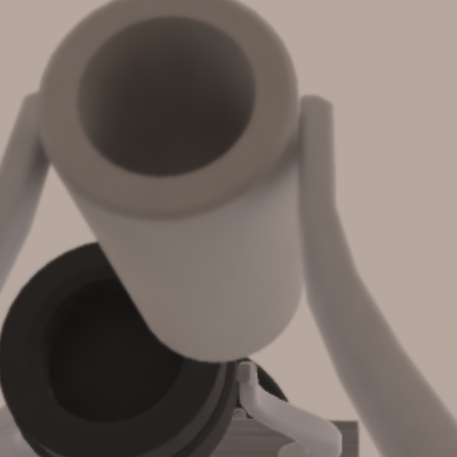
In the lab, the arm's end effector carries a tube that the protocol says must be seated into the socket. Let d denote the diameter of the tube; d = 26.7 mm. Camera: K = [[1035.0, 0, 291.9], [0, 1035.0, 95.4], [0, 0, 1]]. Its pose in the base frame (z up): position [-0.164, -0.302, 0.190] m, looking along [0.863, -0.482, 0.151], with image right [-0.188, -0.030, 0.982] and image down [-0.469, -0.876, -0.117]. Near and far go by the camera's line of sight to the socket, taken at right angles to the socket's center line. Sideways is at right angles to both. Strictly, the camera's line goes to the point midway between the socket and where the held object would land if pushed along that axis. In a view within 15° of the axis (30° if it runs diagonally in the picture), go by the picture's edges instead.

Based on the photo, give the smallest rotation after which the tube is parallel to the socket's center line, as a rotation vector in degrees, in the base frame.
[1, 1, -3]

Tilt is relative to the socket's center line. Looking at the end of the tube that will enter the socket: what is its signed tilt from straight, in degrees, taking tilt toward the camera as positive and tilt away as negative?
-3°

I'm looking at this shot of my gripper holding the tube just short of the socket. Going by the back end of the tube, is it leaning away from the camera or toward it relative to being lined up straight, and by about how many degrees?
Toward the camera, 3°

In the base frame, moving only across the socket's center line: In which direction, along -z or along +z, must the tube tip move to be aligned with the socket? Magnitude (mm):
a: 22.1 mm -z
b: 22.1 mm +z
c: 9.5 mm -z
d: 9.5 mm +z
a

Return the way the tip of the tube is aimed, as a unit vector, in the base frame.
[0.57, -0.82, 0.10]

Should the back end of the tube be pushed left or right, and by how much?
Right, 2°

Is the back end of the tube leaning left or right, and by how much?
Left, 2°
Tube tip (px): (219, 277)
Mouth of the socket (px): (110, 344)
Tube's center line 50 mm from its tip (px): (184, 154)
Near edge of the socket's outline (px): (134, 414)
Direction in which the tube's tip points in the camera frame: [0.02, 0.44, 0.90]
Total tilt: 3°
